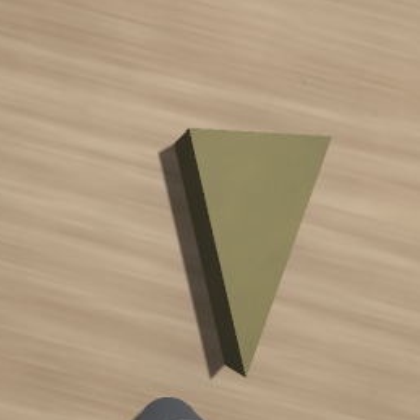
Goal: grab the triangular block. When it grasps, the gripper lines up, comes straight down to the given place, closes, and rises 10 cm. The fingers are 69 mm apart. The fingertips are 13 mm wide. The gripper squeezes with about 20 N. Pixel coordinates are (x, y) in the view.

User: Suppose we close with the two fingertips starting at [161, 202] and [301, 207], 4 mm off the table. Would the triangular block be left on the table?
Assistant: No.
